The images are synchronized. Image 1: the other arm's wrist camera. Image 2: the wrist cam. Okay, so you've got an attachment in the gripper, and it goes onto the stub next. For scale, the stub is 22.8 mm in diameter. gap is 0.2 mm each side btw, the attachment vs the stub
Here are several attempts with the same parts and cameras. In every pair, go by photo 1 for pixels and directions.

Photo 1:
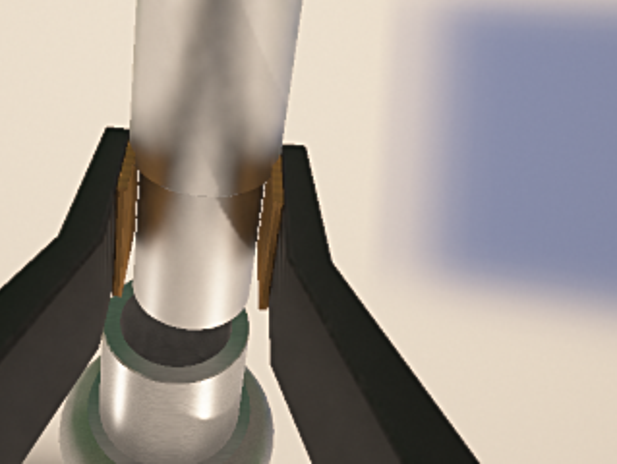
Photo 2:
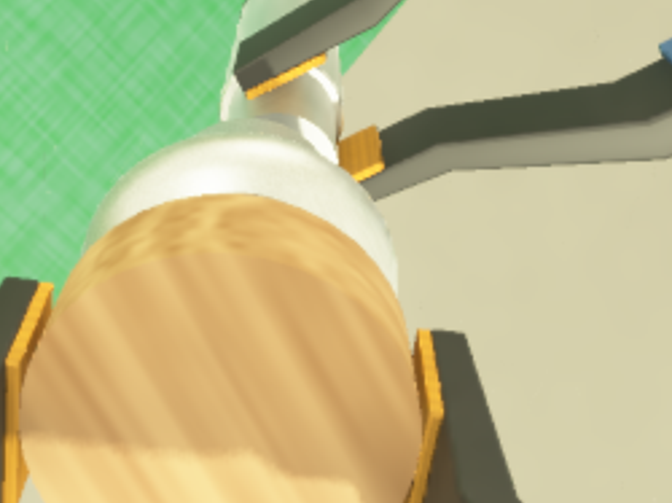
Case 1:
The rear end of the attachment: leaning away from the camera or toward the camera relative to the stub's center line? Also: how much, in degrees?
0 deg
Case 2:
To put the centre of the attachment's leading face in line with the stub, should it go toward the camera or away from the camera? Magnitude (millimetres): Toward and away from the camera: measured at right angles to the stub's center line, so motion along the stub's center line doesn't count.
toward, 3.8 mm
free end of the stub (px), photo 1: x=191, y=283
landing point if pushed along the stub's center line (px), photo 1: x=181, y=268

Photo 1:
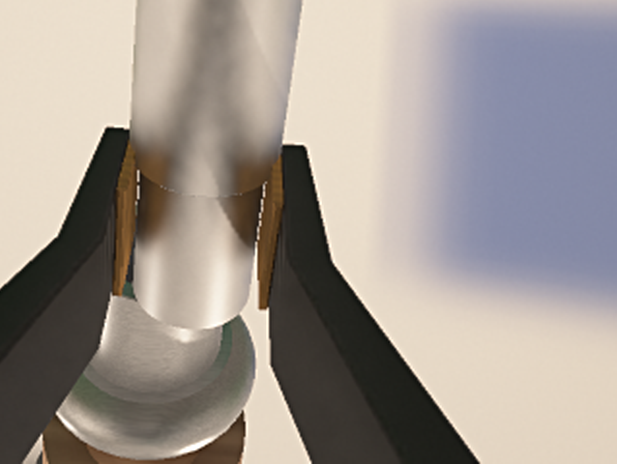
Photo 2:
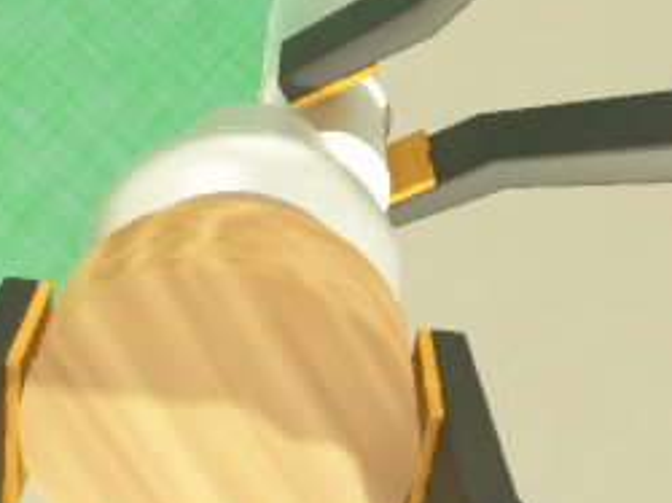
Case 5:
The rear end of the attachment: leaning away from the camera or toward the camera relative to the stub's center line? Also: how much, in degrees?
0 deg
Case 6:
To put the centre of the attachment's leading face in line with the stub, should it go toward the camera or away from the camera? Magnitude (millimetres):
toward, 10.6 mm
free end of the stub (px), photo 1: x=191, y=283
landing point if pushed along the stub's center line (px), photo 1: x=158, y=243

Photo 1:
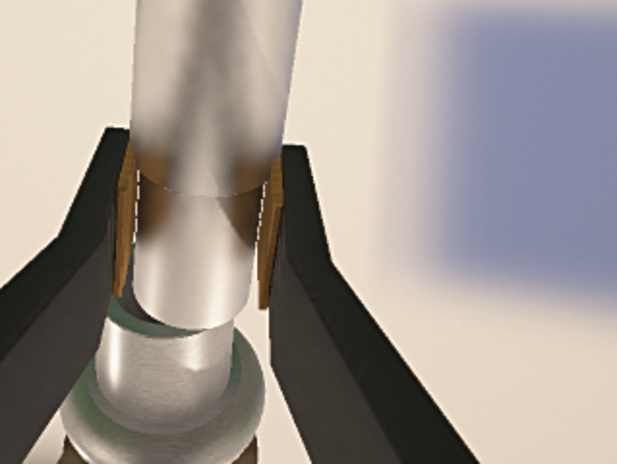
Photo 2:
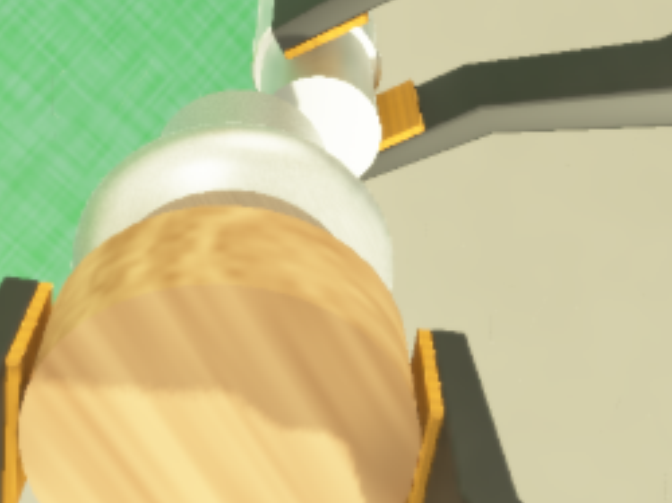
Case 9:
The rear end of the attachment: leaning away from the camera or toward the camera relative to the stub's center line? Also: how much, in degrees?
0 deg
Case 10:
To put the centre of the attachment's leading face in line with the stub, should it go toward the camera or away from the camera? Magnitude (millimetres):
toward, 12.4 mm
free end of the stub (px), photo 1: x=191, y=283
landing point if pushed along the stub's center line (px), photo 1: x=169, y=238

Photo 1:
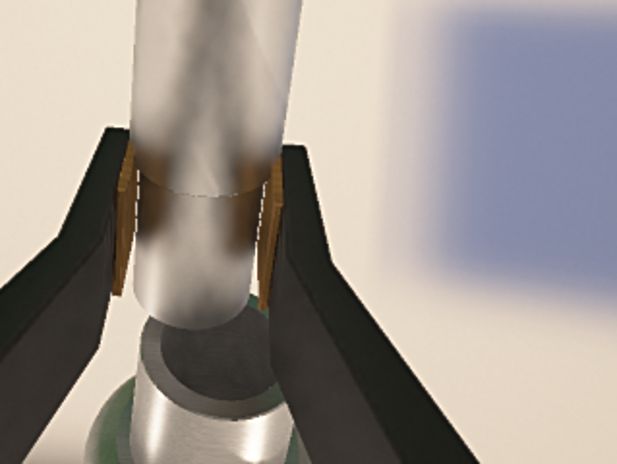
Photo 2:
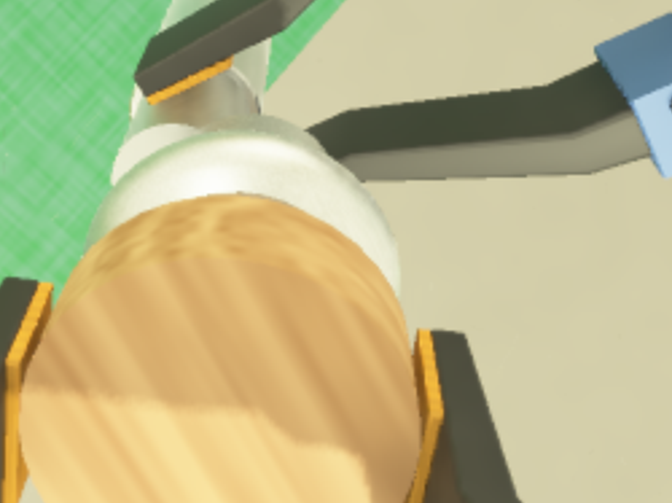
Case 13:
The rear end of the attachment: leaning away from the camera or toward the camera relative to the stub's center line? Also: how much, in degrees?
toward, 1 deg
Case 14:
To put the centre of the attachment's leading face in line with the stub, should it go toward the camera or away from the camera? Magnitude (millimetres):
away, 11.7 mm
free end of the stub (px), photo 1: x=191, y=283
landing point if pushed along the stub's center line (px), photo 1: x=224, y=335
